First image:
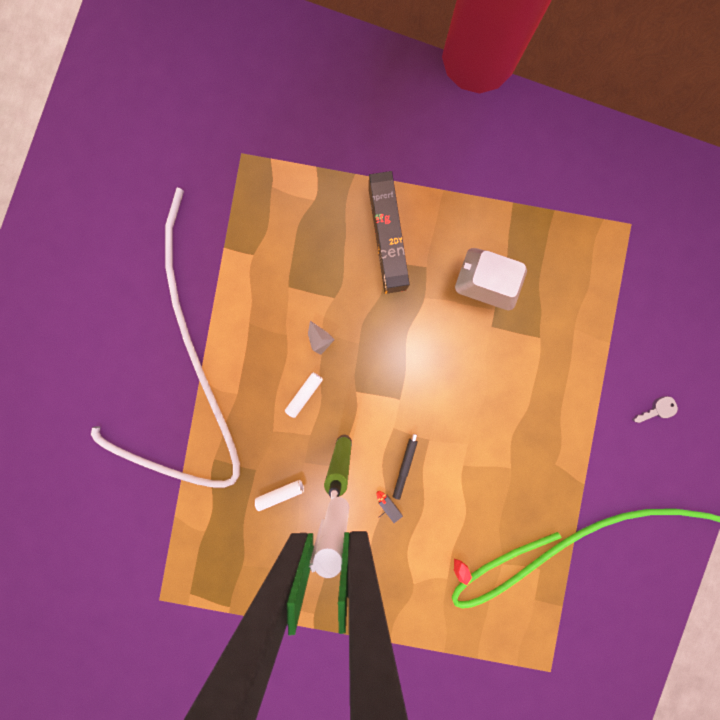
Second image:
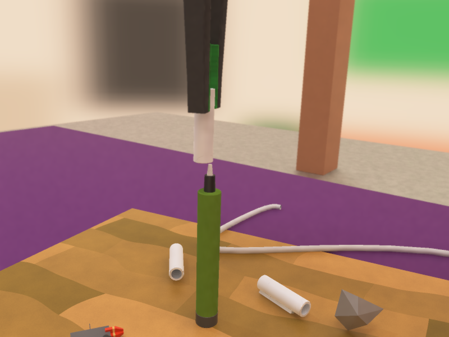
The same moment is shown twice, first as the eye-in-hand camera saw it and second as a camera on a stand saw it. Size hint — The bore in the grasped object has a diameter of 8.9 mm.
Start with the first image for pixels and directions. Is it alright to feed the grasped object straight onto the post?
No. Move the grasped object 4.1 mm to the left and 3.0 mm toward the viewer. Then slide it straight on.
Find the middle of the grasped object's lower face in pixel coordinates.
[338, 507]
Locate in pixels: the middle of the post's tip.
[333, 499]
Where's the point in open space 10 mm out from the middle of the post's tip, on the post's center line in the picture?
[331, 507]
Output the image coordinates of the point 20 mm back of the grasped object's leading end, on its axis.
[334, 527]
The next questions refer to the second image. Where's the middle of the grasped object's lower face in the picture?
[203, 161]
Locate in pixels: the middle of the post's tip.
[210, 164]
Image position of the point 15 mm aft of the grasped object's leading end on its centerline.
[203, 138]
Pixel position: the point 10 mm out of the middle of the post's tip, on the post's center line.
[210, 149]
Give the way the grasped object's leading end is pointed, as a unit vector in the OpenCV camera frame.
[-0.04, 0.97, 0.23]
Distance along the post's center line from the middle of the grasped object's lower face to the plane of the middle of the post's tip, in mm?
2.5 mm
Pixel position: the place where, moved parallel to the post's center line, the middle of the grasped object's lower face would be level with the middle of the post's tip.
[203, 165]
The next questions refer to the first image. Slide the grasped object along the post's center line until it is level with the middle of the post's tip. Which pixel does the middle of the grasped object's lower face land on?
[339, 505]
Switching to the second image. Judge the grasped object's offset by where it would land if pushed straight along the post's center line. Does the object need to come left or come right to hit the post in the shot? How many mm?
Right, 4.6 mm
